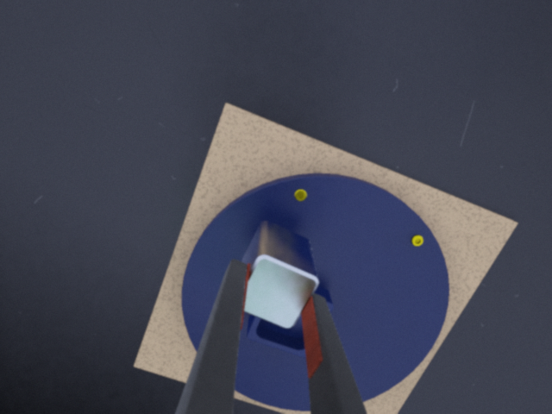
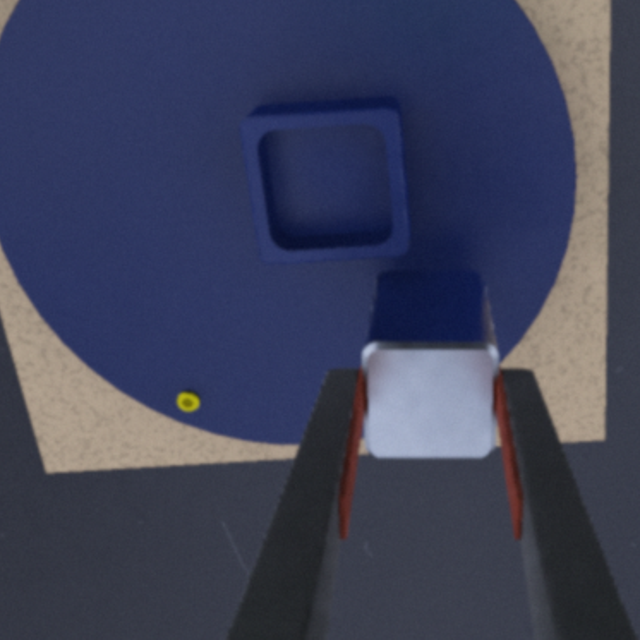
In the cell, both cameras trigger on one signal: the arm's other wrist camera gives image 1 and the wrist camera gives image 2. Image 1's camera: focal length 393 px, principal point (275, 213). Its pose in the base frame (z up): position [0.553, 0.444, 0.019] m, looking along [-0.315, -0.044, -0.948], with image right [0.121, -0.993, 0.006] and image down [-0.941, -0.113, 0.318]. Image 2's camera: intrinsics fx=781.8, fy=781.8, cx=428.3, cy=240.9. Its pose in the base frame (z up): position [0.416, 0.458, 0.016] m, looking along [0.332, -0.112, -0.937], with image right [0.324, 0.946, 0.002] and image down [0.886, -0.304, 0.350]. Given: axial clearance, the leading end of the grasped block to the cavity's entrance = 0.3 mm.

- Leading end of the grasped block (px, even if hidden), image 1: (275, 251)
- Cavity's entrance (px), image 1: (289, 322)
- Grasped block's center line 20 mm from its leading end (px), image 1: (276, 274)
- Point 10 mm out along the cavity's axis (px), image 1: (290, 335)
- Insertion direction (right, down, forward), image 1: [-0.01, -0.32, 0.95]
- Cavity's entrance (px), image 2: (326, 189)
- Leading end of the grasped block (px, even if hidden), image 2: (430, 319)
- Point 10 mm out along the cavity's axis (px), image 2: (320, 204)
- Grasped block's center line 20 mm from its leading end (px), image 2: (430, 365)
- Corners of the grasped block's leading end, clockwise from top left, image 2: (379, 273), (480, 273), (478, 363), (381, 363)
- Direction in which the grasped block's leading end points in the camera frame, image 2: [0.00, -0.33, 0.94]
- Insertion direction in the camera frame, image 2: [0.00, -0.35, 0.94]
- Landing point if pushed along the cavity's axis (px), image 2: (430, 318)
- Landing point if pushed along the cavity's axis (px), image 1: (275, 251)

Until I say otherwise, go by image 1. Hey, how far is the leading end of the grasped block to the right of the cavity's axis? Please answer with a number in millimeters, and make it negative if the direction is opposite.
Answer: -4.3

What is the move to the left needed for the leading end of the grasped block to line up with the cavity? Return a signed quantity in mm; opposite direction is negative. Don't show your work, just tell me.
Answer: -4.3

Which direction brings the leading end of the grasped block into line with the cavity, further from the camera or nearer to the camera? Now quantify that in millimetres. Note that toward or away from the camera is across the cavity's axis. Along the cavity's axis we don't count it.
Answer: 34.9 mm further

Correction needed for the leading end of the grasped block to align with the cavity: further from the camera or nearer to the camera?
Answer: Further

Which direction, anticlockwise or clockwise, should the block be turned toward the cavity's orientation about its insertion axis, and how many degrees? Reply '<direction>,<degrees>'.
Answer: anticlockwise,4

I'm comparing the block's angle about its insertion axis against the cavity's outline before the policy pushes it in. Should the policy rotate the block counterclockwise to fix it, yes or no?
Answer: Yes.
